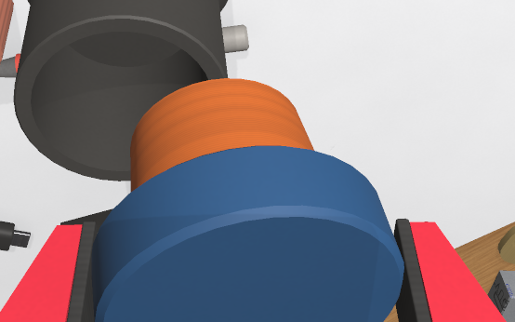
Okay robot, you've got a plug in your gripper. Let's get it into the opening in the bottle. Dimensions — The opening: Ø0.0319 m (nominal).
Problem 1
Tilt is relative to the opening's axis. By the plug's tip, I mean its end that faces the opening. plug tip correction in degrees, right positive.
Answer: 6
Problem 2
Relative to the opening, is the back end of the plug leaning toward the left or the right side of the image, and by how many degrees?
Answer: Toward the right side, 6 degrees
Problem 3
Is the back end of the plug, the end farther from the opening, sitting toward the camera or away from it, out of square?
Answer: Away from it
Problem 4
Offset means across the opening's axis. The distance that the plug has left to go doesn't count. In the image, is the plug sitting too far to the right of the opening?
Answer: Yes
